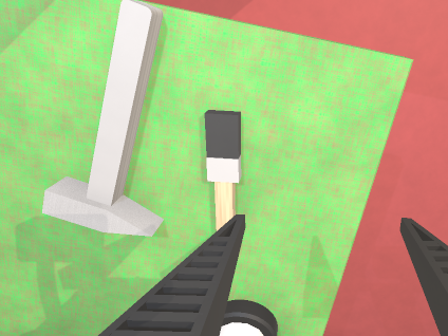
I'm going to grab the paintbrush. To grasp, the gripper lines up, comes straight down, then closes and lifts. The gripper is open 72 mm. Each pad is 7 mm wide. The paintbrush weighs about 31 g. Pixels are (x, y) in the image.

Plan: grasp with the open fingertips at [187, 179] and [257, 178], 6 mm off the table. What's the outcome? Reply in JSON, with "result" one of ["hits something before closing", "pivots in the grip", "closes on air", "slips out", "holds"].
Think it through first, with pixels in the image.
Way in: clear.
The fingers overlap it by 7 mm from their tips.
Width at the pads: 31 mm
Once gripped, the pads press on it head-on.
Weight: about 31 g
Center of mass: [224, 178], 1 mm horizontally from the middle of where it's gripped
The pads can hold that.
Answer: {"result": "holds"}
